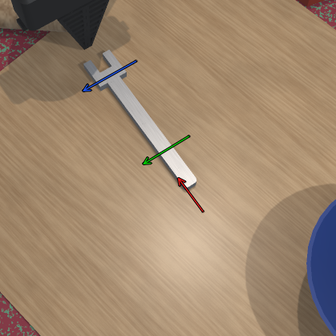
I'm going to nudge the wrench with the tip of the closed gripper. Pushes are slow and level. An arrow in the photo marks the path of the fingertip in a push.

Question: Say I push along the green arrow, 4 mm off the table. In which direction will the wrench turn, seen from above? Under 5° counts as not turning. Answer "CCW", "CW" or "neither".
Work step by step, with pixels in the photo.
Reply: The push goes from (188, 136) to (143, 163).
In the photo, it goes mostly left.
The center of mass is at (137, 113).
The push's line passes below the center of mass.
Pushing left, below the center of mass, turns it clockwise.
Answer: CW
